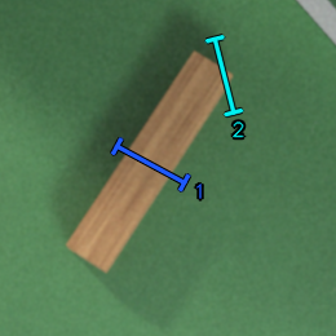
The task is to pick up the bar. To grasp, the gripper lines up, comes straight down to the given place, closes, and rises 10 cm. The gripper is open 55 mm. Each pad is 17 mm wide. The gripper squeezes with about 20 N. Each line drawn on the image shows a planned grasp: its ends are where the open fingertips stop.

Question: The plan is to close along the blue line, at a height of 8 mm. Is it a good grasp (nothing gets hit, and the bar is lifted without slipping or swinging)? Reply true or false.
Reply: true
